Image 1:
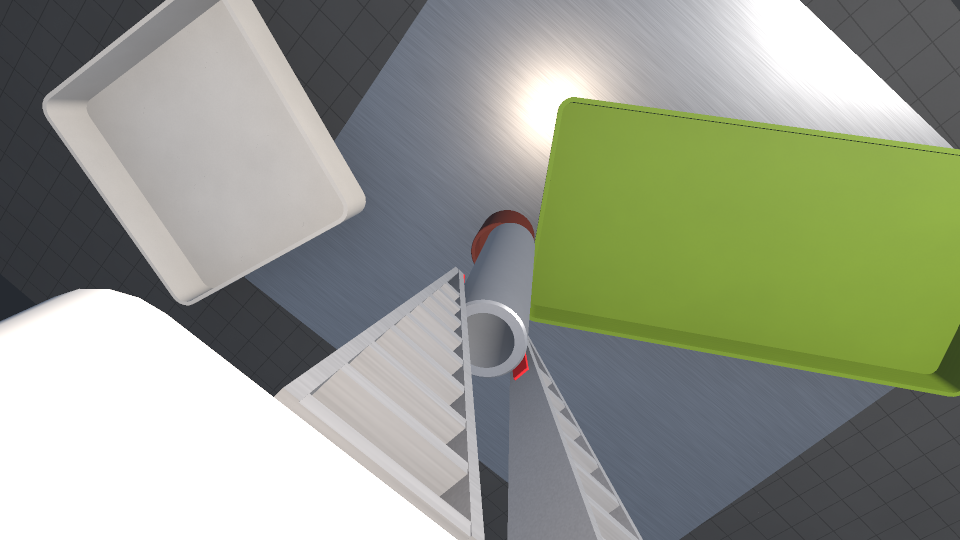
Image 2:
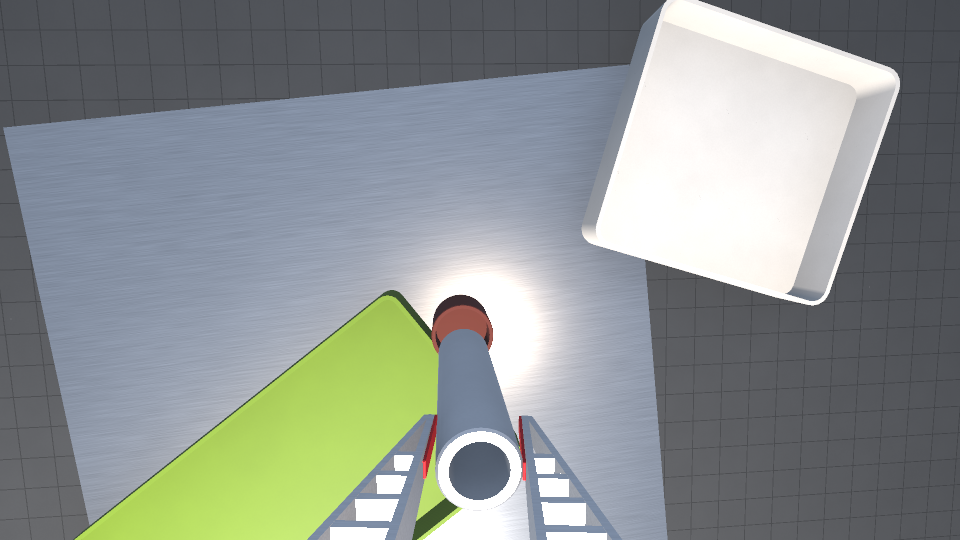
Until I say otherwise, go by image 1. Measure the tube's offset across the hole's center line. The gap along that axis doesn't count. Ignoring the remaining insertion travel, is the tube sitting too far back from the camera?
No.

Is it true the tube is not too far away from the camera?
Yes

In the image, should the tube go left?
Yes

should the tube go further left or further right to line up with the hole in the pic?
further left
